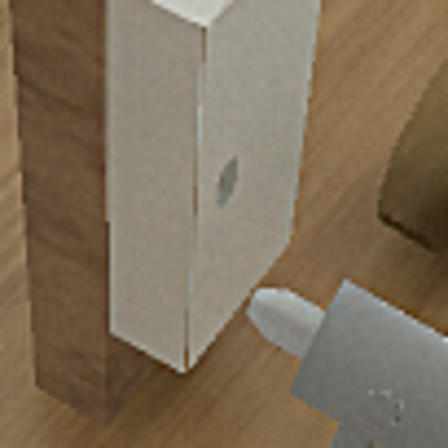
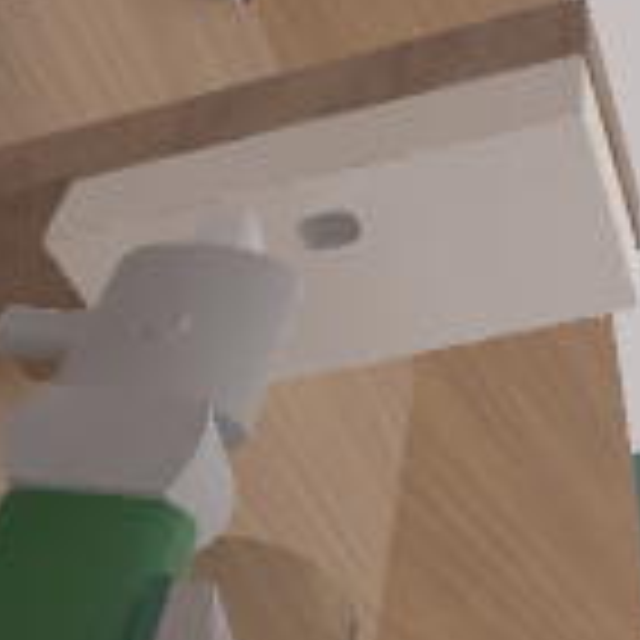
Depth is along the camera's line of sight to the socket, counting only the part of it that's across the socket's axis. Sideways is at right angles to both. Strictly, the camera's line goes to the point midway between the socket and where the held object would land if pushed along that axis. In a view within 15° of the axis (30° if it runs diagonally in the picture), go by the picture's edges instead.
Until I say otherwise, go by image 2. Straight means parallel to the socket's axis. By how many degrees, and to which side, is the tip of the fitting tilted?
4° to the right
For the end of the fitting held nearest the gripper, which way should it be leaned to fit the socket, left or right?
right
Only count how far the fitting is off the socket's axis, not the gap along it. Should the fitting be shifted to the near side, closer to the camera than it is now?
No
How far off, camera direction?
7 mm too close to the camera.
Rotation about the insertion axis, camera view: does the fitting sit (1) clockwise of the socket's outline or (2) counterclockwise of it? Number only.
1
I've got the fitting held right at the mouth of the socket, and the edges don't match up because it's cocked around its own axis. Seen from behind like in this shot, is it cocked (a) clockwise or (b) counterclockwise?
a
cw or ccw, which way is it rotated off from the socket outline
cw
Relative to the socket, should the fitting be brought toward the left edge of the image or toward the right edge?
It should be brought toward the right edge.
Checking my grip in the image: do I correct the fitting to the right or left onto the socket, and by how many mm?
Right, 11 mm
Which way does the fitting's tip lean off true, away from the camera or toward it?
Toward
